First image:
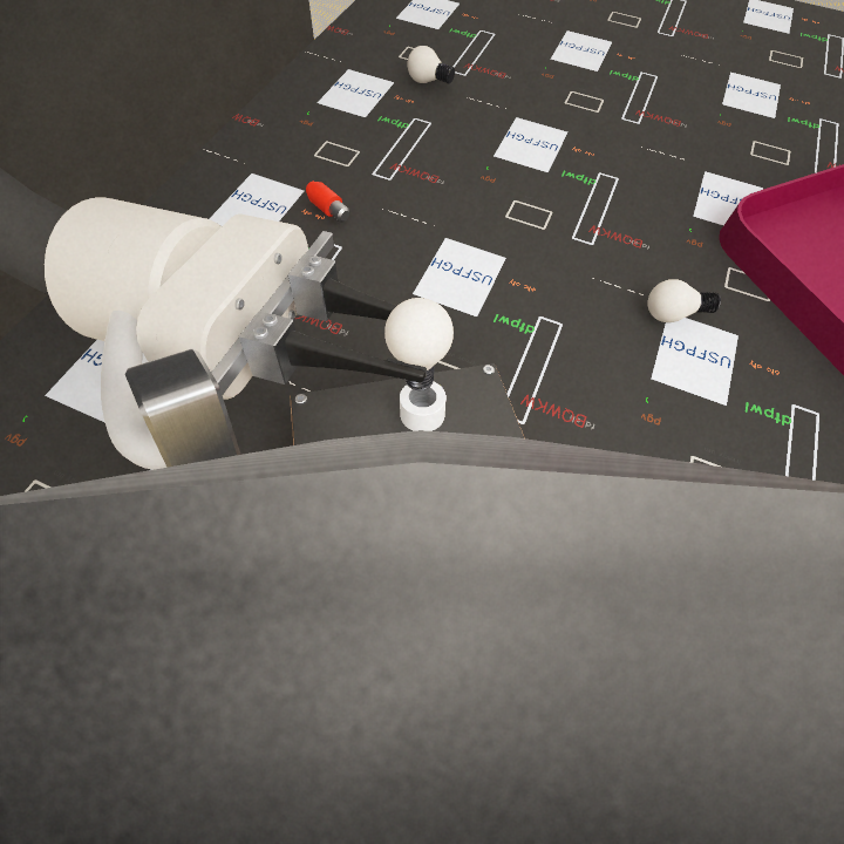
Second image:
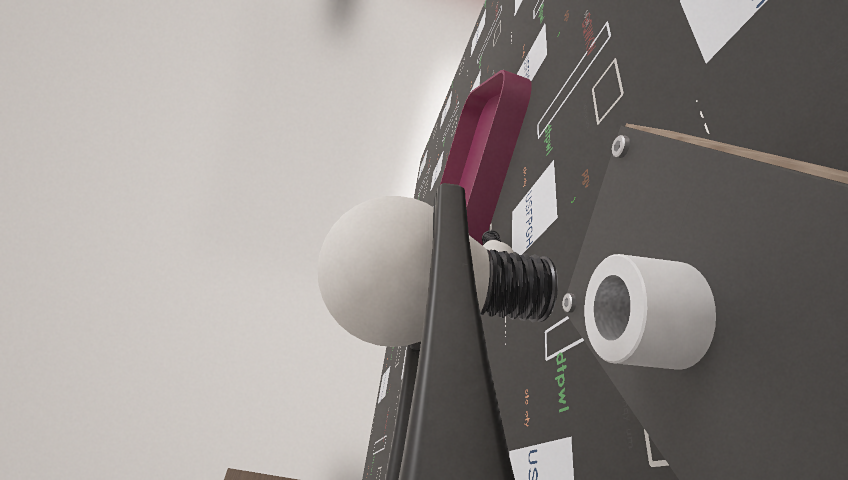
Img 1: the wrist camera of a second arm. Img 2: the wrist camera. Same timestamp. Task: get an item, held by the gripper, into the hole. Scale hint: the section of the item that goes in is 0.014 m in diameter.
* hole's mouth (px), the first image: (422,396)
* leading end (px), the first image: (419,380)
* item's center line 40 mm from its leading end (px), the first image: (418,318)
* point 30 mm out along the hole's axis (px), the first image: (423,355)
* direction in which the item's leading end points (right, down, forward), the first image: [0.00, 0.58, 0.81]
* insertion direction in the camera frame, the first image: [-0.01, 0.59, 0.80]
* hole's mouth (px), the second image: (610,307)
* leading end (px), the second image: (544,289)
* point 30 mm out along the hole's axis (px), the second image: (478,292)
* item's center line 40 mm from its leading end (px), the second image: (350,264)
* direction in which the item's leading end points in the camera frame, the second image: [0.98, 0.14, 0.13]
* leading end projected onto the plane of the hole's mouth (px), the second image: (621,298)
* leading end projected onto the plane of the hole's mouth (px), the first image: (419,402)
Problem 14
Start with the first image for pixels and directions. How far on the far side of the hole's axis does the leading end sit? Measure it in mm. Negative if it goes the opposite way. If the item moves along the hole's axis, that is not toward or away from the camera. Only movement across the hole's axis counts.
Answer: -4
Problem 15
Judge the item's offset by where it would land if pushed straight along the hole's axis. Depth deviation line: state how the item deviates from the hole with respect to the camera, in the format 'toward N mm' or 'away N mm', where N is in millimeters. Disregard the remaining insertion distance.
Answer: toward 4 mm
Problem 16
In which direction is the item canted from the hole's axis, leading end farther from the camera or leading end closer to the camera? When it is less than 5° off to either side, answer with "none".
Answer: none
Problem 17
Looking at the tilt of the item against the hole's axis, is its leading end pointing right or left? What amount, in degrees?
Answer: 0°
